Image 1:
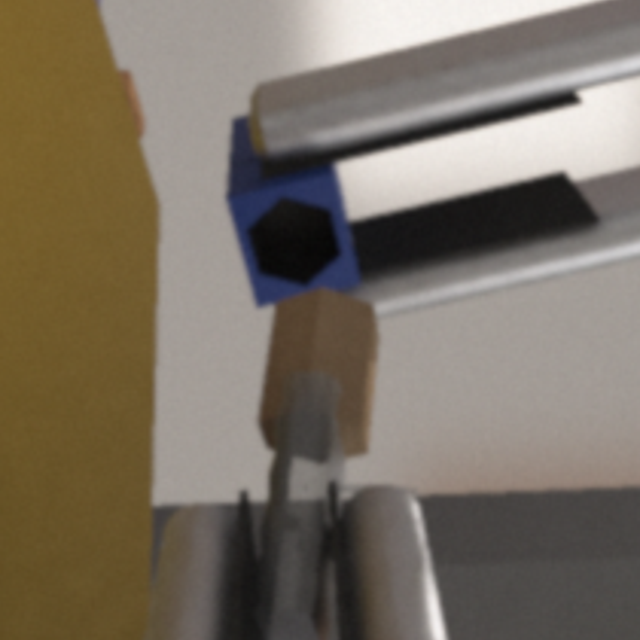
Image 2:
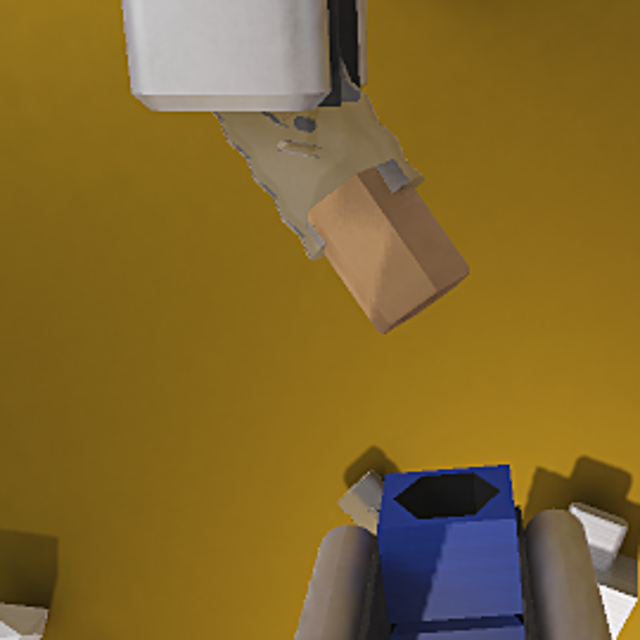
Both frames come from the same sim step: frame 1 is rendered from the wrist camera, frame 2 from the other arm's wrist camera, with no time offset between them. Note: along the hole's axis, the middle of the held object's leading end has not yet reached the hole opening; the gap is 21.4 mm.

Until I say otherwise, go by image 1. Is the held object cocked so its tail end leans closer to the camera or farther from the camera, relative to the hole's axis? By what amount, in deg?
33 degrees farther

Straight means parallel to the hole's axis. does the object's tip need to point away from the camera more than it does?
yes

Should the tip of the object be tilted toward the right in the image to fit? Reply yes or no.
no

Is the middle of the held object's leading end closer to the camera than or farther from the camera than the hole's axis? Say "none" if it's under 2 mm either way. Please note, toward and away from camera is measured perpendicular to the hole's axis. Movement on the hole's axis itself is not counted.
none

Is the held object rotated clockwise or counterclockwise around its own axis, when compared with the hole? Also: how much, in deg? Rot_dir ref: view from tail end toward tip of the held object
7 degrees clockwise

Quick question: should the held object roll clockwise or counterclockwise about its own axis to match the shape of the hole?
counterclockwise
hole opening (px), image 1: (294,242)
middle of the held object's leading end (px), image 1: (328,317)
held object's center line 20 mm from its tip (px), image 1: (304,513)
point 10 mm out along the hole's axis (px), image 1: (296,277)
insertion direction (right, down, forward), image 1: [-0.03, -0.39, 0.92]
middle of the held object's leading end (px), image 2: (426,304)
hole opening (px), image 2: (446,494)
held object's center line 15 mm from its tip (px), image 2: (335,174)
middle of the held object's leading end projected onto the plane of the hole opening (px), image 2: (446,507)
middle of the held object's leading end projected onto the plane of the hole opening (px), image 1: (318,236)
